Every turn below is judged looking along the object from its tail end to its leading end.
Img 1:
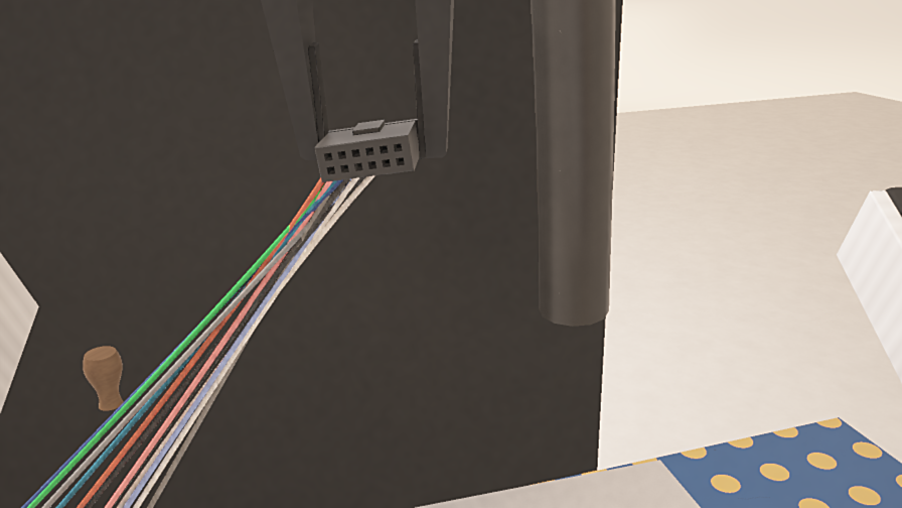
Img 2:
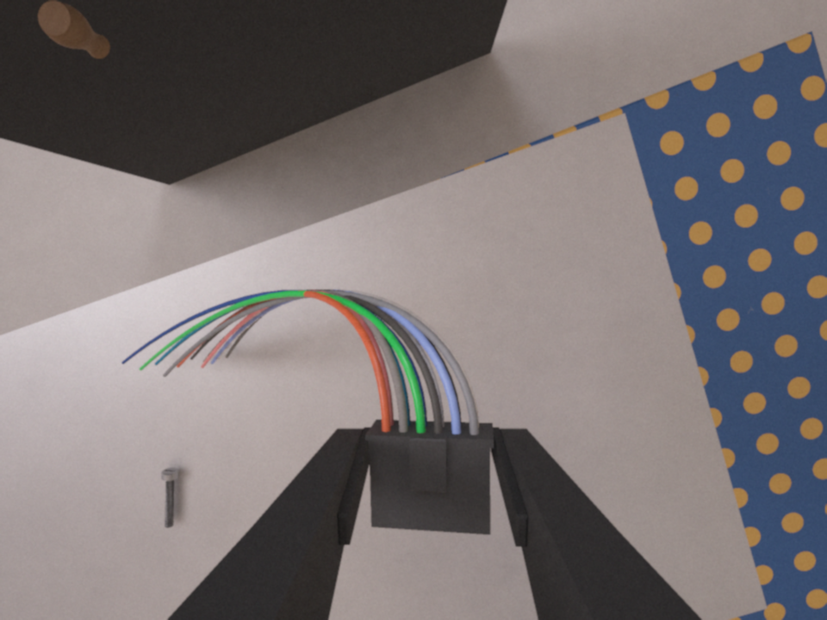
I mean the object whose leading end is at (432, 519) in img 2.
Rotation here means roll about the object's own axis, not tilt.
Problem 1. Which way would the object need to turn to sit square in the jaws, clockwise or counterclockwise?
counterclockwise
